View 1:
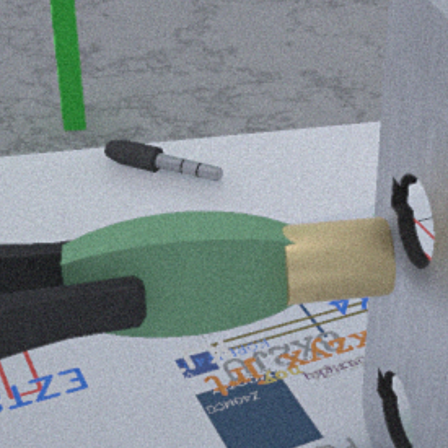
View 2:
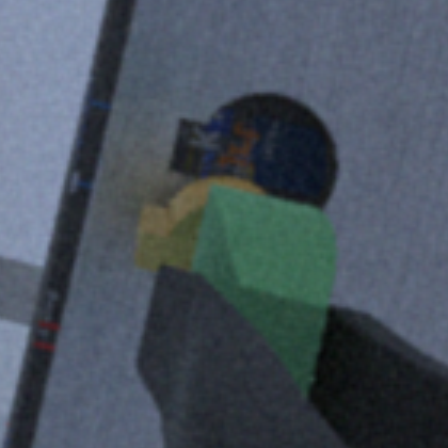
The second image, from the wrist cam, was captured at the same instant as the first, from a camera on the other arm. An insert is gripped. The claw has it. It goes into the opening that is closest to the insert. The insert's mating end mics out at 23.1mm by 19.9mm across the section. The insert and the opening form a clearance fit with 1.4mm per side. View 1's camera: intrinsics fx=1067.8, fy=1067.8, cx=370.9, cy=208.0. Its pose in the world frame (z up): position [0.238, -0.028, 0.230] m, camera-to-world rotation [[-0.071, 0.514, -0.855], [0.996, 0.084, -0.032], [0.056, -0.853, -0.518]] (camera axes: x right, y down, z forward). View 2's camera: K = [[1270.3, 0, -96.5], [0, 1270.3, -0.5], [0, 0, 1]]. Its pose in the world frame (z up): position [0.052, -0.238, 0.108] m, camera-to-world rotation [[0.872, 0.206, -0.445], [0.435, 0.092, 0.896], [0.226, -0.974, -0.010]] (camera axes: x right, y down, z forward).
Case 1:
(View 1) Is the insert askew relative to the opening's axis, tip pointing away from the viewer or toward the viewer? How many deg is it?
toward, 8 deg

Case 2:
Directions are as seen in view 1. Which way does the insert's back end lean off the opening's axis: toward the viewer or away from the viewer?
away

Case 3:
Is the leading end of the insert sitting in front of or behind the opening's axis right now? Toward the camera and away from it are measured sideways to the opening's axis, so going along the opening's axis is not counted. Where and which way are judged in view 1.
behind

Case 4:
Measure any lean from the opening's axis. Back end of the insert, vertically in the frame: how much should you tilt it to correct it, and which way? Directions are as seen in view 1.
4°, down

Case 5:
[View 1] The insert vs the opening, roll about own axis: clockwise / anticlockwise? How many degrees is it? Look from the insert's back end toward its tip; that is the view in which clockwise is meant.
anticlockwise, 1 deg

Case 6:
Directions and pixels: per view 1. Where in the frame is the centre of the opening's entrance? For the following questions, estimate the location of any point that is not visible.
(414, 221)

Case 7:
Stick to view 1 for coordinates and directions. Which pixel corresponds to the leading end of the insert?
(387, 255)

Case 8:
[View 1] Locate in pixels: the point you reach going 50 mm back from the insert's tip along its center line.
(186, 274)

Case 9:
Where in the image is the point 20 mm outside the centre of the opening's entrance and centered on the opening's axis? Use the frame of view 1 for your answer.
(336, 233)

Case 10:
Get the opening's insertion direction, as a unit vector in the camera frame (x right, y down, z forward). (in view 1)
[0.94, -0.14, 0.33]

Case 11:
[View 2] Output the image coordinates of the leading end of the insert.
(222, 238)

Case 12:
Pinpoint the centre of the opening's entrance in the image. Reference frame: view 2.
(265, 165)

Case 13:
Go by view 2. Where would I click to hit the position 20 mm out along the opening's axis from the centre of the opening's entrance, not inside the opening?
(299, 183)

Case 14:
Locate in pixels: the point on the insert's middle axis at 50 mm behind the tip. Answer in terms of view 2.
(243, 313)

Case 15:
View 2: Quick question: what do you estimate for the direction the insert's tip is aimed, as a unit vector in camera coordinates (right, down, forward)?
[0.19, 0.00, 0.98]

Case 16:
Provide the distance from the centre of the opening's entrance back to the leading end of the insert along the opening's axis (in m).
0.0042 m

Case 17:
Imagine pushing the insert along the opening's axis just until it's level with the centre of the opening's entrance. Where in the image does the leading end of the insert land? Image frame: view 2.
(216, 233)

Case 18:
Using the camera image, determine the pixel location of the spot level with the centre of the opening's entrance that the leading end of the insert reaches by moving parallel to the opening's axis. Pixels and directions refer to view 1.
(402, 253)

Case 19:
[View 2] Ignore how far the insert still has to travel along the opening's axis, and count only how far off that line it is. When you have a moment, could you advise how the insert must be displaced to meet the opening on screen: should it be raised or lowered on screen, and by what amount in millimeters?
Raised, 11.1 mm

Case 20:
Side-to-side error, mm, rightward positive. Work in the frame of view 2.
-7.7 mm

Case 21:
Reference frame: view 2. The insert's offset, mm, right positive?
-7.7 mm
